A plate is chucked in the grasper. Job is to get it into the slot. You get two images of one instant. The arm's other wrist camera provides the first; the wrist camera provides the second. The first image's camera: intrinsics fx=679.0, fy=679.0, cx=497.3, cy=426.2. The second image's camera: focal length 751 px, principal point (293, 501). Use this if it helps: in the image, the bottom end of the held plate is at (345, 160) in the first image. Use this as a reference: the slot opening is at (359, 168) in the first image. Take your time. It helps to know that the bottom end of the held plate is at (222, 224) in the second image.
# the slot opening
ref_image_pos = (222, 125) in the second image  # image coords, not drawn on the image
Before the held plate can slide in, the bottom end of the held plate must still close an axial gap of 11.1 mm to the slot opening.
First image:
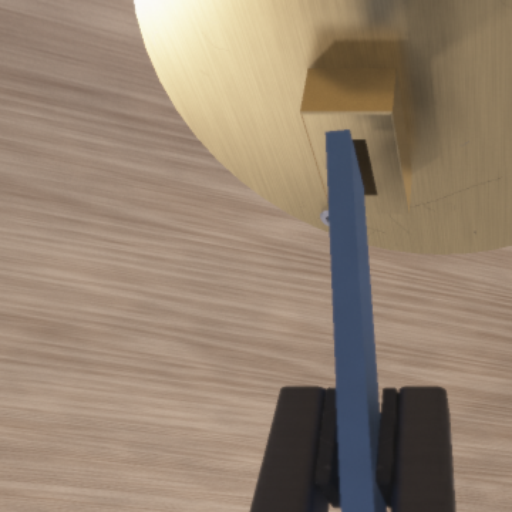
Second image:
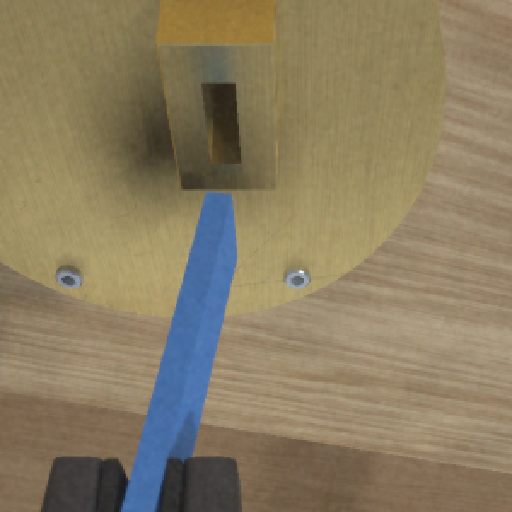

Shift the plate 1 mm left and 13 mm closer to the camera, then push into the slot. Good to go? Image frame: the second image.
No. Tilt the plate's back end 8° right, pivoting on its leading end. Then make that move, and push it straight in.
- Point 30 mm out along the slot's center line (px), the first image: (346, 275)
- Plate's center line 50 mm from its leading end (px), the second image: (166, 454)
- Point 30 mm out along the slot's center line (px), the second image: (214, 251)
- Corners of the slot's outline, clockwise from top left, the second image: (201, 82), (235, 82), (241, 163), (210, 163)
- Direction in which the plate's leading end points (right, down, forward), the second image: [0.14, -0.89, 0.43]
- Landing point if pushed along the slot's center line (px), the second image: (225, 182)
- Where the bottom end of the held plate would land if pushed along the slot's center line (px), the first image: (350, 122)
